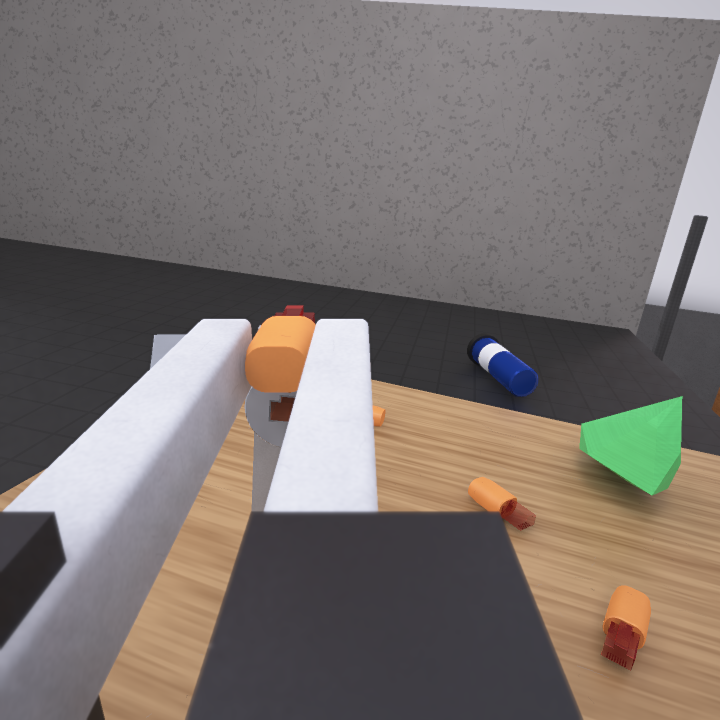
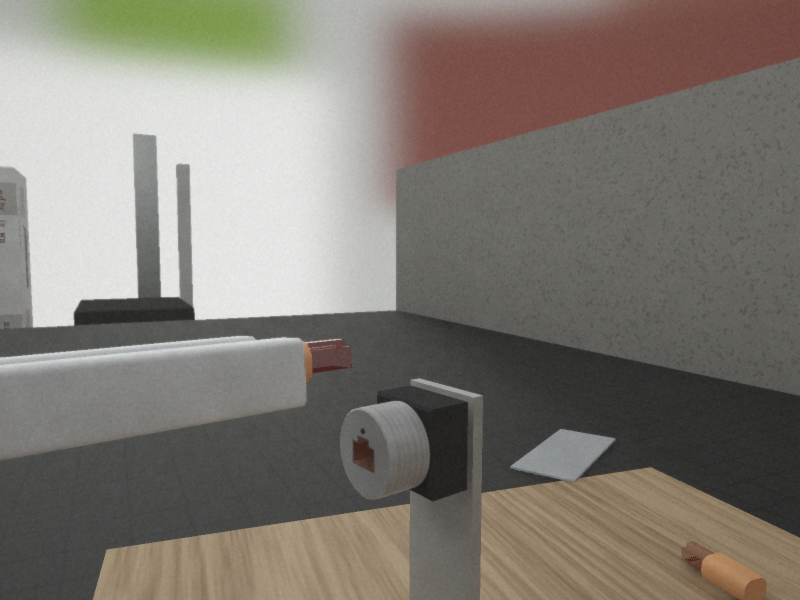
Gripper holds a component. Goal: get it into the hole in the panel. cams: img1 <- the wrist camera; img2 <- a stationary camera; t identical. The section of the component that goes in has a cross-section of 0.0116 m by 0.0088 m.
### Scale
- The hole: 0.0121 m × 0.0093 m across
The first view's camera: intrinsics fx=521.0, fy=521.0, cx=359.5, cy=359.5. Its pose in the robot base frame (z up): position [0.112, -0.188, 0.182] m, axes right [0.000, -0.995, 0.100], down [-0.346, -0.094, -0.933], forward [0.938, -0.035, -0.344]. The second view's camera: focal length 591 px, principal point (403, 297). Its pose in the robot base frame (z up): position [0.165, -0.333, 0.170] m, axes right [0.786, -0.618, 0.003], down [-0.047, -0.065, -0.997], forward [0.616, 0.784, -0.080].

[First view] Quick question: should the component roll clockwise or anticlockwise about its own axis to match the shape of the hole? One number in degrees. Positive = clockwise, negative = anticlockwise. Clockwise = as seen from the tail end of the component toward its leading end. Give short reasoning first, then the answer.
Across its leading end, its midline runs from (277, 322) to (314, 322)
Matched to the hole, that would run from (277, 321) to (314, 324)
So it's rolled about 6° anticlockwise
So: 6

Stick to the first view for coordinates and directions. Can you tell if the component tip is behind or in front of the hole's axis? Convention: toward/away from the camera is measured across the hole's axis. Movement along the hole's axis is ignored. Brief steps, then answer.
The first view: leading end at (295, 322), hole at (288, 412)
The second view: leading end at (341, 356), hole at (363, 455)
Let g be the gap along the axis, d the offset away from the first view's camera, and s the offset to the right in the first view
s ≈ -6.9 mm
In the first view it looks -26.8 mm out along the axis: 0.45 g + 0.89 d + 0.04 s = -26.8
In the second view it looks -0.3 mm out along the axis: 0.85 g + 0.32 d - 0.42 s = -0.3
Solving: g = 9.2 mm, d = -34.5 mm
So: In front
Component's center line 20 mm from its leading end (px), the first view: (287, 343)
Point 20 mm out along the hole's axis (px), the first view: (279, 440)
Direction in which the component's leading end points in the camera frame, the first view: [0.00, -0.35, 0.94]
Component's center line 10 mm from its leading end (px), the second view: (314, 359)
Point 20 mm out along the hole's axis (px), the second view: (310, 469)
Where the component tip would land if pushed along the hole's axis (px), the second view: (365, 353)
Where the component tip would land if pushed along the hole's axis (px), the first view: (299, 314)

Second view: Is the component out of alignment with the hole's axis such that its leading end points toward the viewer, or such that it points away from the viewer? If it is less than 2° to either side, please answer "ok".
ok
